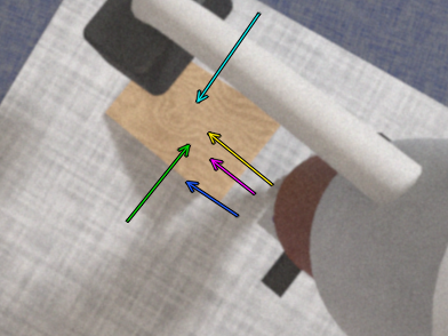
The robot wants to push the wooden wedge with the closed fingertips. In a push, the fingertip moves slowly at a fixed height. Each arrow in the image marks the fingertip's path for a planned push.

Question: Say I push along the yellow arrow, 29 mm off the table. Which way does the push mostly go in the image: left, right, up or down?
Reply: left

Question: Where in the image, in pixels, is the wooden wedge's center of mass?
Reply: (200, 129)

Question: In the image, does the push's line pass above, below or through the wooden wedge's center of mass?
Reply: Through it

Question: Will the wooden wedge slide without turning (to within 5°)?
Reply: Yes
